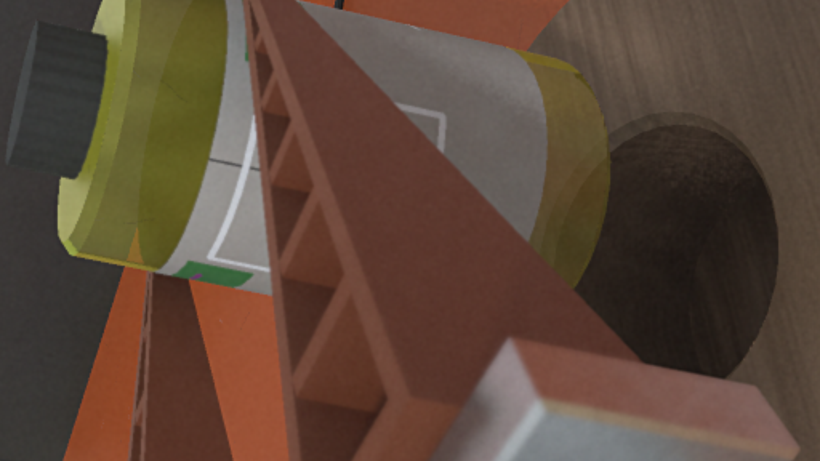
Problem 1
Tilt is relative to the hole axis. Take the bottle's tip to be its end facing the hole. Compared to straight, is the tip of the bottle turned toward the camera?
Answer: Yes
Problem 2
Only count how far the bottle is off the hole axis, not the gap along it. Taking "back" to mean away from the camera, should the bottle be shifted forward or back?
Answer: forward
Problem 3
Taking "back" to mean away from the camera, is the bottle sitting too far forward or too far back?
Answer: too far back
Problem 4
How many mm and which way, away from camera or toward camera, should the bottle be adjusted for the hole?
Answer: 1.4 mm toward the camera.
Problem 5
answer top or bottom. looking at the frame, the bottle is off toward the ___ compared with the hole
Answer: top
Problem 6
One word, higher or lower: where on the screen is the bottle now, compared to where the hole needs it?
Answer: higher
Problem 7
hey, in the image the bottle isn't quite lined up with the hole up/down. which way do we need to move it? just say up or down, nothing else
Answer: down
